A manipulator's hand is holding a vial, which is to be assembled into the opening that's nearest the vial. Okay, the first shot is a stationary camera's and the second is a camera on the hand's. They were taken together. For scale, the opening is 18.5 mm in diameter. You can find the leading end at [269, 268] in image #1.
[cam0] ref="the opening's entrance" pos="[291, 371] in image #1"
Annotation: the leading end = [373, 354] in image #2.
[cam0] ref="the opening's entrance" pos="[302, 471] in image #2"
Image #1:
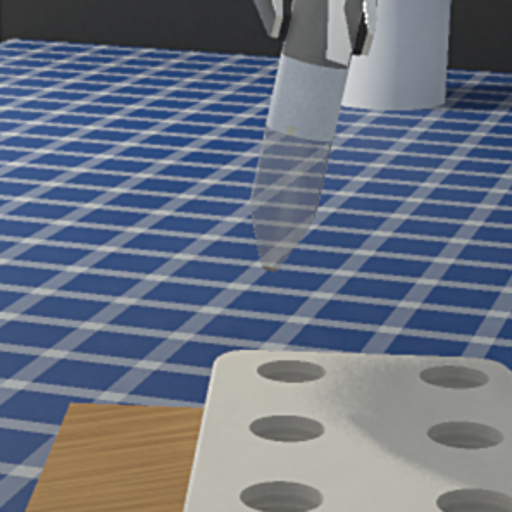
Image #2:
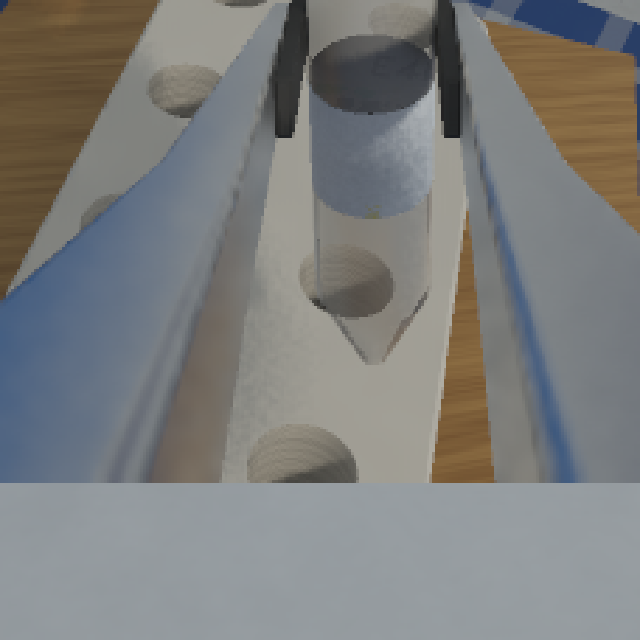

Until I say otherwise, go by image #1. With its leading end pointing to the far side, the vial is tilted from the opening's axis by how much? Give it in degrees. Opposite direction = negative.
-1
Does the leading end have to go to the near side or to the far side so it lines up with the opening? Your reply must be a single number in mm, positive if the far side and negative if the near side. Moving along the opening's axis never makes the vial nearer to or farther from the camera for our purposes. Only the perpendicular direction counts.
+1.6
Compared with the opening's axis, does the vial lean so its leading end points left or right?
left
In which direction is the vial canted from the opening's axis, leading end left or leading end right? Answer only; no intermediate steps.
left
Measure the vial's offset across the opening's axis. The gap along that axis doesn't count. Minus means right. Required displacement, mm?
-6.5 mm
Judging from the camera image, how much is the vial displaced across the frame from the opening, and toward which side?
6.5 mm toward the left
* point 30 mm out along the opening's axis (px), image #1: [294, 261]
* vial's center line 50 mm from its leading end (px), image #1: [311, 77]
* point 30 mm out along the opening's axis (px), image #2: [333, 344]
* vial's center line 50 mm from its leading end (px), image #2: [371, 98]
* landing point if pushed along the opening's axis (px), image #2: [342, 472]
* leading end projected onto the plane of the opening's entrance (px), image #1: [266, 372]
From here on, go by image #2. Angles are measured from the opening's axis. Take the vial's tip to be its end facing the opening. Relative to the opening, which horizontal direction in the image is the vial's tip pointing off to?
Right
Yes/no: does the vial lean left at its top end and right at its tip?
yes
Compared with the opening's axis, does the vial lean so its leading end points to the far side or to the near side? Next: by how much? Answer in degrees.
far side, 2°
